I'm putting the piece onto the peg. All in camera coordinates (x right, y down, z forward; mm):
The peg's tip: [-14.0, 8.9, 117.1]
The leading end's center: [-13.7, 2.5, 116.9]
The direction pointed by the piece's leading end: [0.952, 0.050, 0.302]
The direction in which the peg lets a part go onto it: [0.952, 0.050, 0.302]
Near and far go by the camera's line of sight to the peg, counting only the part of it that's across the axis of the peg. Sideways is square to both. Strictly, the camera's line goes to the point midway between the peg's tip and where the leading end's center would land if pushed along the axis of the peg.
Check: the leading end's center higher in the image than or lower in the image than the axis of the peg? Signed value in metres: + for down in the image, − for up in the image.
-0.0064
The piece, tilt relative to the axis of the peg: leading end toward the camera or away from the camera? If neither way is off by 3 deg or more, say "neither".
neither
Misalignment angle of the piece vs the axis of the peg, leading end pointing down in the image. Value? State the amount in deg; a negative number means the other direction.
0
